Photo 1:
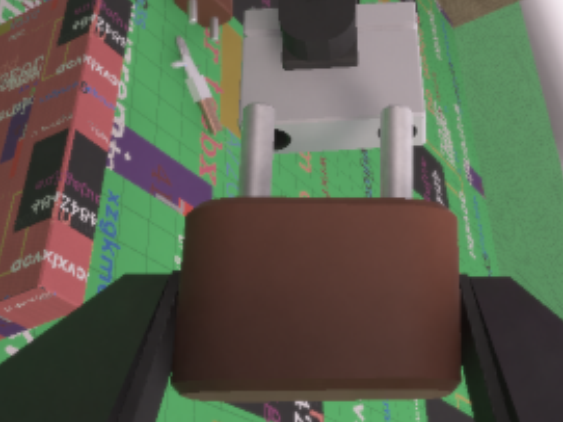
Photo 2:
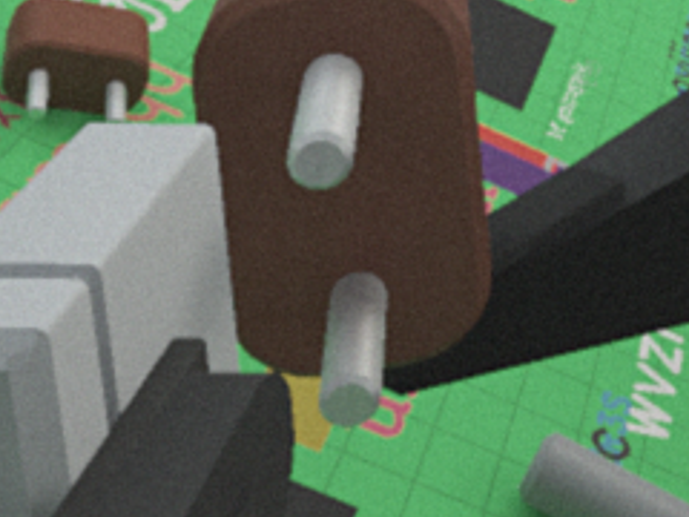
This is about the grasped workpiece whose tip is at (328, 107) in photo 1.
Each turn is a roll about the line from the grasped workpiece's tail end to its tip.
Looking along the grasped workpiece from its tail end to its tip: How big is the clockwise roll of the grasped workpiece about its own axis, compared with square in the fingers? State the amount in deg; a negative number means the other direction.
-3

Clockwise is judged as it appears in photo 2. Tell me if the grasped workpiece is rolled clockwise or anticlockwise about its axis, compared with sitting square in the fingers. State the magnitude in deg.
Clockwise, 3 deg

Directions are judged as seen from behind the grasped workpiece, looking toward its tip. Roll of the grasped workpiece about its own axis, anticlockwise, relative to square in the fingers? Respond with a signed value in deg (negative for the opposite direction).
3
